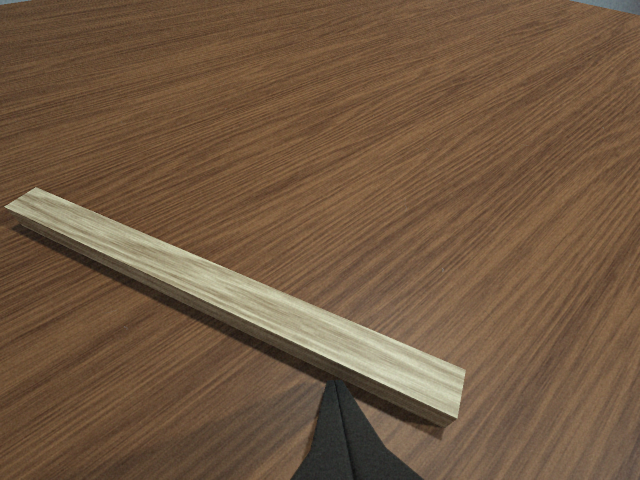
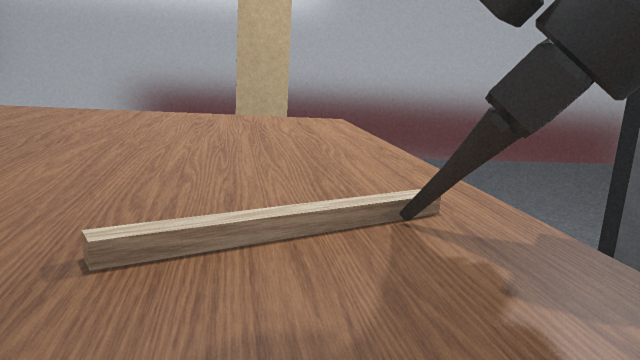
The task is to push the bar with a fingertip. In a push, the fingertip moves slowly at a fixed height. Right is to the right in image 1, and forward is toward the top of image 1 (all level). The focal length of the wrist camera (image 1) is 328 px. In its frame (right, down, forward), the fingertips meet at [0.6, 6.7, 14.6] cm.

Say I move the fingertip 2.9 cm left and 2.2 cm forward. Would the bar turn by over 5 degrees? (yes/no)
no

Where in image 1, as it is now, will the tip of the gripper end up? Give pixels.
[273, 342]
